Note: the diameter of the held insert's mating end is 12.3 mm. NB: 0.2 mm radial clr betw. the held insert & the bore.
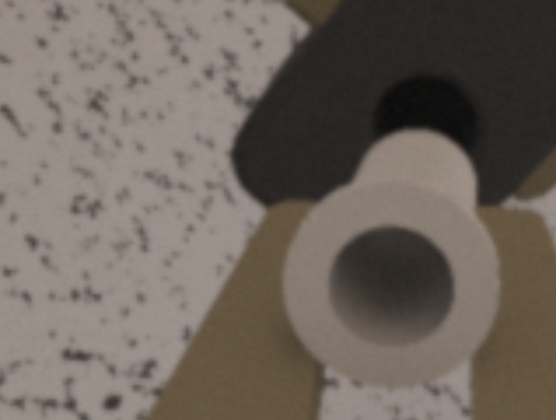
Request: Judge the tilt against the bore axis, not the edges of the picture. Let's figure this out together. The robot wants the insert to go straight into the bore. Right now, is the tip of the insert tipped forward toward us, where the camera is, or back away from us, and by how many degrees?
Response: Back away from us, 5 degrees.
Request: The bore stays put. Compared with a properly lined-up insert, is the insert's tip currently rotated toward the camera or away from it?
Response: The tip is rotated 5° away from the camera.
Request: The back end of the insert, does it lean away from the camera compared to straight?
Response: No
